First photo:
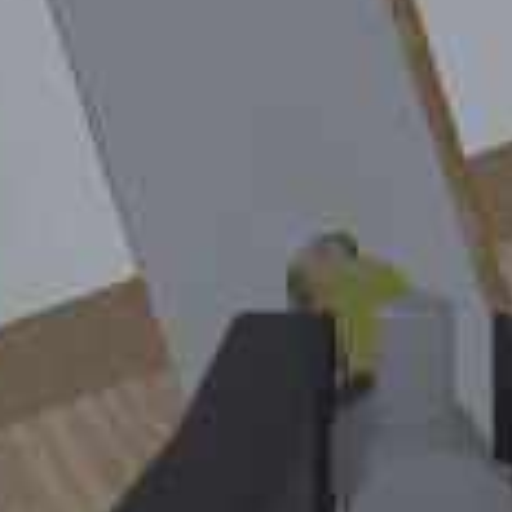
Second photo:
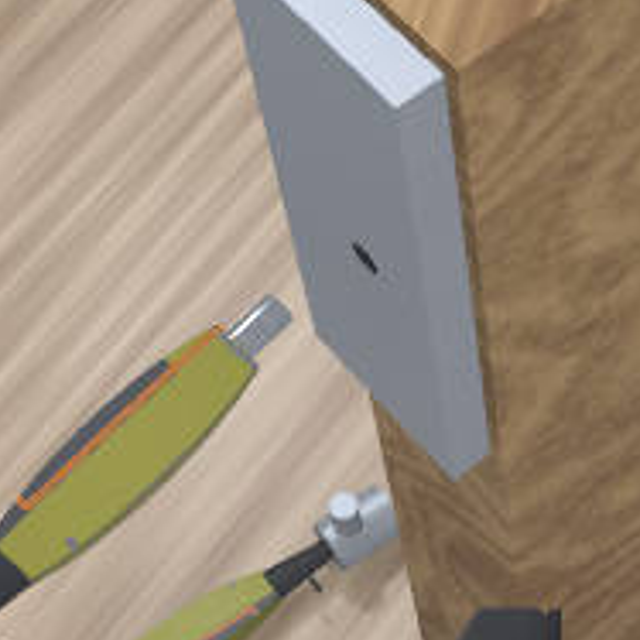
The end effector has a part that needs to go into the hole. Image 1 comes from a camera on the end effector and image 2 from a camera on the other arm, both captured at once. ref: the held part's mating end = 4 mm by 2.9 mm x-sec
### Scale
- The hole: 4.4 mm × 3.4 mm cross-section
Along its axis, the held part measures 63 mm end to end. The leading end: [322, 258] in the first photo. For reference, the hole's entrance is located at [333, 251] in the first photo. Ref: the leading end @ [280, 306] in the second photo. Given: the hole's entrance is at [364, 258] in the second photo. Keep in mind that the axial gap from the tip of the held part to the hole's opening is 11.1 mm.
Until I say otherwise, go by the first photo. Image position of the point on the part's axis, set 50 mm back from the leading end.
[403, 450]
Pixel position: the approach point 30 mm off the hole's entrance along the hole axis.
[324, 331]
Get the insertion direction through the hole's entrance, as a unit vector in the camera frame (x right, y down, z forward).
[0.03, -0.08, 1.00]
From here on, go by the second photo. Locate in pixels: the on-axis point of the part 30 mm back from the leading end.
[72, 504]
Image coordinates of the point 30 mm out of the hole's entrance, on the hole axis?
[139, 419]
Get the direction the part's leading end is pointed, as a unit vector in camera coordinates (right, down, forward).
[0.67, -0.68, 0.31]
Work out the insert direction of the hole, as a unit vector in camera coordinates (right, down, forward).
[0.75, -0.57, 0.34]
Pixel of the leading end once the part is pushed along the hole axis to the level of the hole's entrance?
[362, 248]
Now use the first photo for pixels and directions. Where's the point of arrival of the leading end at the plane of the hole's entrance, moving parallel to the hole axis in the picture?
[325, 232]
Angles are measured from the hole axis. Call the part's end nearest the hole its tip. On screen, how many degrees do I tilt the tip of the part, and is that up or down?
3°, down
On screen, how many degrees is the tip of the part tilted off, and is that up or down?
3°, up
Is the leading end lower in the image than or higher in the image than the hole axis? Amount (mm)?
higher, 2 mm
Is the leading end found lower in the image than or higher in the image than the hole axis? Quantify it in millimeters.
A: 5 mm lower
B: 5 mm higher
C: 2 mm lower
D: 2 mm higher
D
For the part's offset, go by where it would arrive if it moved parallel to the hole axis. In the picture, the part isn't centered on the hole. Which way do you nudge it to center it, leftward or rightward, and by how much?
Rightward, 1 mm
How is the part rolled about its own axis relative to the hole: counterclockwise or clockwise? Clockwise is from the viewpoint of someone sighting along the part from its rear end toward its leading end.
clockwise
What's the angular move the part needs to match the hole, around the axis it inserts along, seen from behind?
17 degrees counterclockwise
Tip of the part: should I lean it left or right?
Right.
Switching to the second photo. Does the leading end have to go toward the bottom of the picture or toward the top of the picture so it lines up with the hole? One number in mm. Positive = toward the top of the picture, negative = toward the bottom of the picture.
-1
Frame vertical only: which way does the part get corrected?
Toward the bottom
